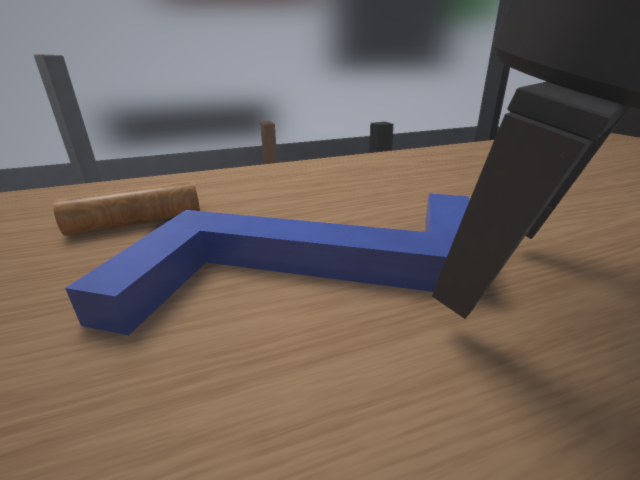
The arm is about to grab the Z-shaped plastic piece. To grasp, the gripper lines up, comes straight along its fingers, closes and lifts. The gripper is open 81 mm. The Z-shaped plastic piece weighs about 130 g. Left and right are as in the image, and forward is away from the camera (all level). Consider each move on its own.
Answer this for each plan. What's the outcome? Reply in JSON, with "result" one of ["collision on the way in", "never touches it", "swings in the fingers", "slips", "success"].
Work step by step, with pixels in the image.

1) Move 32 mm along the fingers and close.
Open fingertips: (427, 347) and (491, 274)
Their height above the table: -17 mm
Way in: a finger hits the table at (456, 332).
Answer: {"result": "collision on the way in"}

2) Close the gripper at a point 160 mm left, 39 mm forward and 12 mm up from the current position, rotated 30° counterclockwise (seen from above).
Open fingertips: (134, 245) and (216, 189)
Their height above the table: 25 mm
Way in: clear.
Between the pads: nothing. They close 3 mm short of it.
Answer: {"result": "never touches it"}

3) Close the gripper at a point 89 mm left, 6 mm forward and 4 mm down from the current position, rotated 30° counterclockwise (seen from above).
Open fingertips: (282, 316) and (324, 230)
Their height above the table: 9 mm
Way in: clear.
The fingers overlap it by 13 mm from their tips.
Width at the pads: 24 mm
Once gripped, the pads press on it head-on.
Weight: about 130 g
Center of mass: (313, 248)
The pads can hold that.
Answer: {"result": "success"}

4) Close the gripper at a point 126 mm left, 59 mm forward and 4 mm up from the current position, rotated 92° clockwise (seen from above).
Open fingertips: (215, 195) and (293, 228)
Their height above the table: 18 mm
Way in: a finger hits the Z-shaped plastic piece at (285, 231).
Answer: {"result": "collision on the way in"}

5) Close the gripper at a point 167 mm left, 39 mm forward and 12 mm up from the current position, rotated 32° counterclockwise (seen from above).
Open fingertips: (121, 245) and (203, 189)
Their height above the table: 25 mm
Way in: clear.
Between the pads: nothing. They close 4 mm short of it.
Answer: {"result": "never touches it"}
